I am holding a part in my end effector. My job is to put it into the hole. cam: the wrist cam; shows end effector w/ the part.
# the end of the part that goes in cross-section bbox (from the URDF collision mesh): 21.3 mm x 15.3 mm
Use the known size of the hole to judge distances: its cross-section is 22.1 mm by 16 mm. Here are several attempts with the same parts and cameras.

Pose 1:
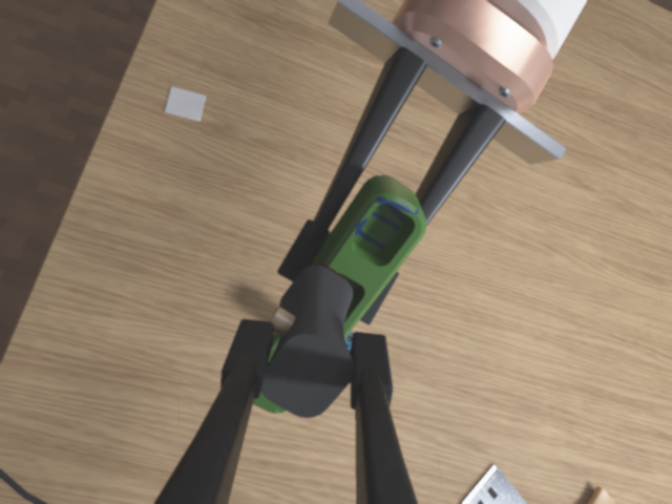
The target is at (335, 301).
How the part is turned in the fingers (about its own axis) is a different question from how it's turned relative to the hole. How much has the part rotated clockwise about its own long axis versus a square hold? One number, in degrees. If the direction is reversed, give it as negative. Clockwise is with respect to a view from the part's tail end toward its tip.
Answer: 29

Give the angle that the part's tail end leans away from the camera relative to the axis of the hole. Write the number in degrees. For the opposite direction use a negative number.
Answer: -2

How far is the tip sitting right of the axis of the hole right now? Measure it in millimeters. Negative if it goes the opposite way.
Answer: -7.2
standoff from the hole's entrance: 0.5 mm

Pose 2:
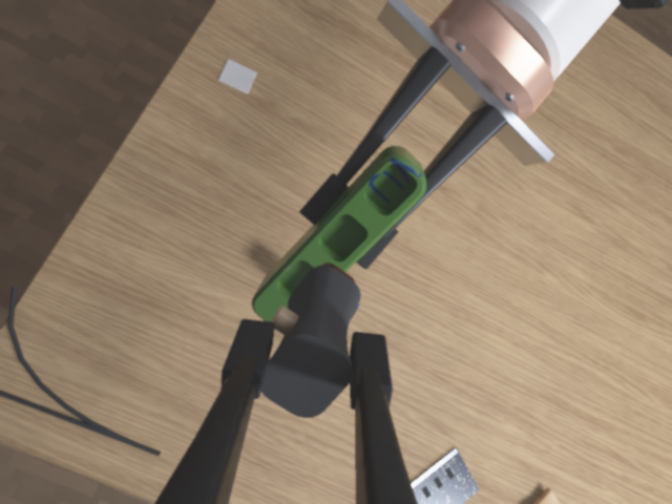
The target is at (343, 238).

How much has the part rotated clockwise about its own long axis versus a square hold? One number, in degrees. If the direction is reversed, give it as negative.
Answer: 29

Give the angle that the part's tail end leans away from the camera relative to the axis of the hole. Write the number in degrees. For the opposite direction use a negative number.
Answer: 0

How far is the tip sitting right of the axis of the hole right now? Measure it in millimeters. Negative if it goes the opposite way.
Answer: -1.0

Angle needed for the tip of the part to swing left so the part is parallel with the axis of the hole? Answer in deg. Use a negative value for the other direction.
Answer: -1
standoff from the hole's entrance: 50.9 mm

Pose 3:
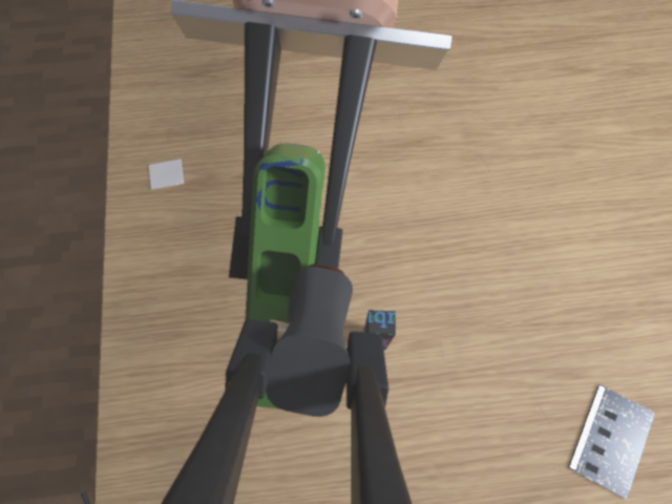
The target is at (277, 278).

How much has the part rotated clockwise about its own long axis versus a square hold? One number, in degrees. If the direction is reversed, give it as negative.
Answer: 5

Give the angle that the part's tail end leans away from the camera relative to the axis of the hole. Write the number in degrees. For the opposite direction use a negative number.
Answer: 0

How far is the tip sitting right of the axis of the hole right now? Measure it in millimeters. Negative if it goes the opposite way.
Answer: 16.9

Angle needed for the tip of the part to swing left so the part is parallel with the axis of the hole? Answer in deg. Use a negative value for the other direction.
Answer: 2
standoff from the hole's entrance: 3.0 mm

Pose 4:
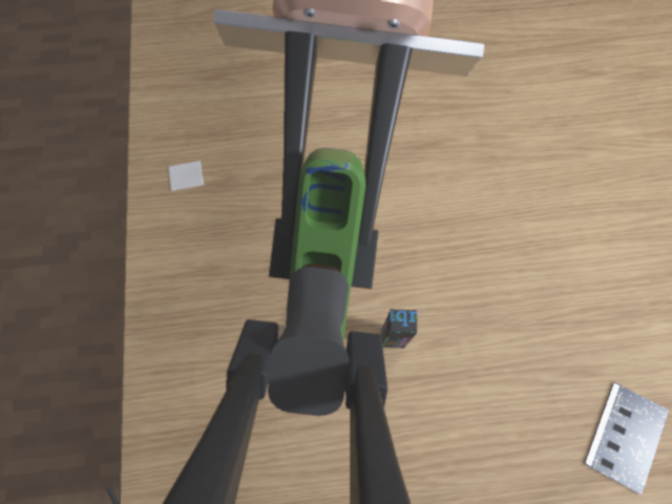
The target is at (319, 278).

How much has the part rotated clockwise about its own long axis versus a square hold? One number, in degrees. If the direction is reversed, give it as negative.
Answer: 0

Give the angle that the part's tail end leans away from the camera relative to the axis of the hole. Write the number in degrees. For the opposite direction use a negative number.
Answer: 0

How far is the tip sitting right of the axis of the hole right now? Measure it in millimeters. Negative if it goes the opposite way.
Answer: 0.0

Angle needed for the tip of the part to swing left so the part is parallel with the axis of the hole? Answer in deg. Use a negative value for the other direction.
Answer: 0
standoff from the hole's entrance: 10.3 mm

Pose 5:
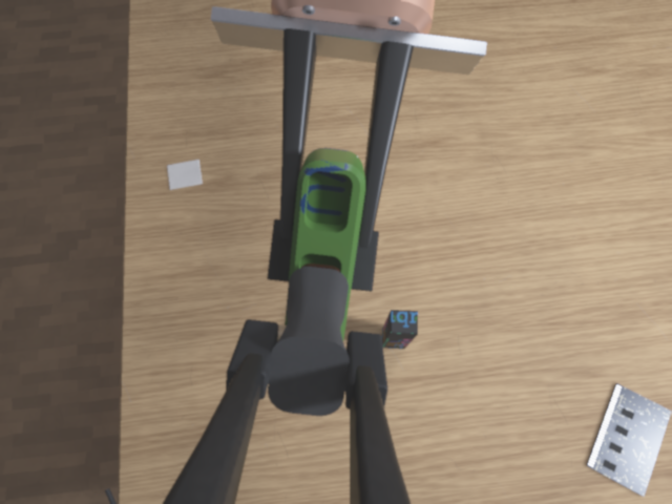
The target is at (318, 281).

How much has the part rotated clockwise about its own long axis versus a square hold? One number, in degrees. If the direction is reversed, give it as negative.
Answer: 0

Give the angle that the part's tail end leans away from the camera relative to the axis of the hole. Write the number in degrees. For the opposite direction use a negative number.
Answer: 0

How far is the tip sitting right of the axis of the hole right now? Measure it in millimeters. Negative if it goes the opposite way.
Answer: 0.1

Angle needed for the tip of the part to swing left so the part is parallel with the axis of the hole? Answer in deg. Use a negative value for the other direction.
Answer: 0
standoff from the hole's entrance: 6.6 mm

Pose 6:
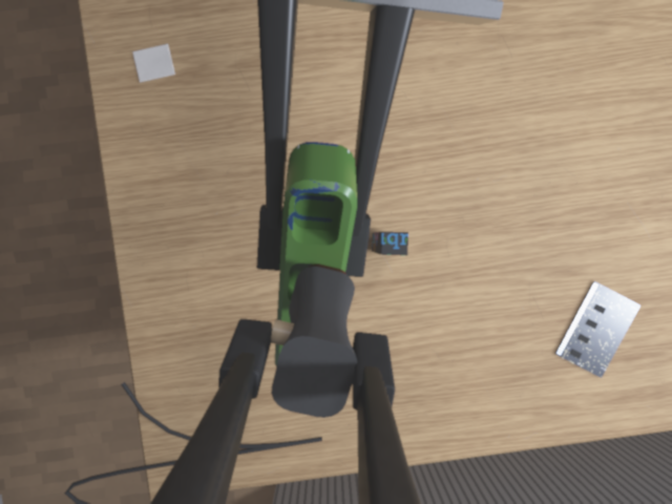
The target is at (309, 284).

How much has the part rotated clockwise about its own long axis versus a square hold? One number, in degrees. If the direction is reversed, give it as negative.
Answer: 7

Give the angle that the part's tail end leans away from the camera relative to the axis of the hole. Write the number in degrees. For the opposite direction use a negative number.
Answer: -20

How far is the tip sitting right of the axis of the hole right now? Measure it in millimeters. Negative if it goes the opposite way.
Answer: 4.8

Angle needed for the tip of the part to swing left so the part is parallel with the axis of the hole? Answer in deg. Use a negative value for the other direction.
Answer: 2
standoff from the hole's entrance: 4.0 mm

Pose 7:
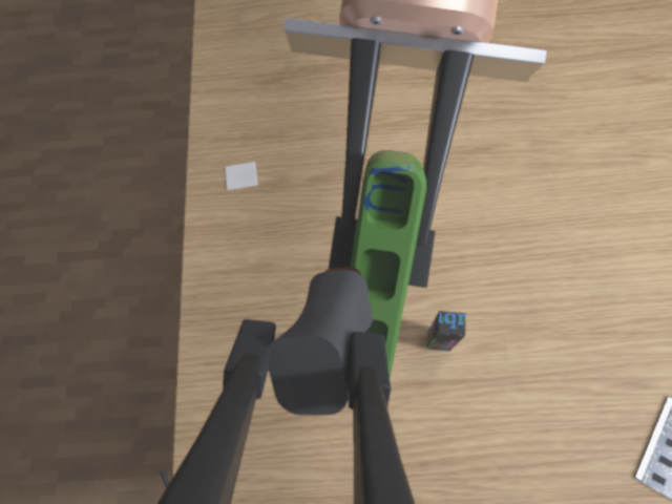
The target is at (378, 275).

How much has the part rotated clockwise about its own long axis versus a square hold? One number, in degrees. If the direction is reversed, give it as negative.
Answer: -17

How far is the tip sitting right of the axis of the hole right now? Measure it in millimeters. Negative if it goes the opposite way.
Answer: -11.8

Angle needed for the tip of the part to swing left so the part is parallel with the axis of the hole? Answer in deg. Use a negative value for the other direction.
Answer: 6
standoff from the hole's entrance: 20.4 mm

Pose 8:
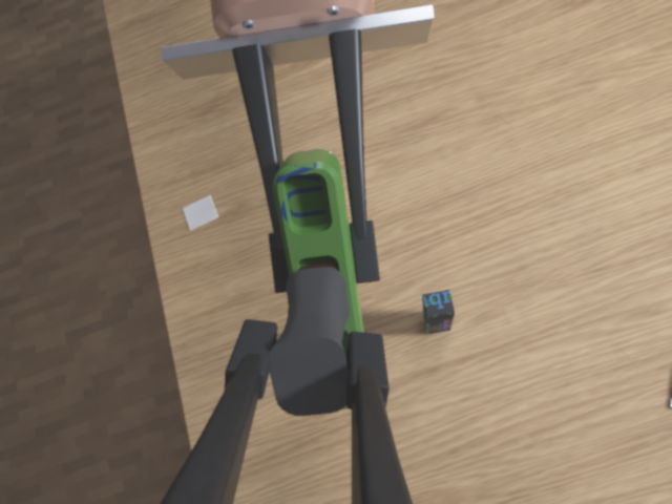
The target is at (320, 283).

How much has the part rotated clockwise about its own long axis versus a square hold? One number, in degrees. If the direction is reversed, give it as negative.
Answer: -15

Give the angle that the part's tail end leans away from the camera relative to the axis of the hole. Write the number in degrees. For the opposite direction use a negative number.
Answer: 0

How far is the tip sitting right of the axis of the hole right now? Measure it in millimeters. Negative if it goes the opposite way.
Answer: -0.2

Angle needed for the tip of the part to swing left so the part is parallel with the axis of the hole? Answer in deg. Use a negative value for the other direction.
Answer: 0
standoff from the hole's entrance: 5.9 mm
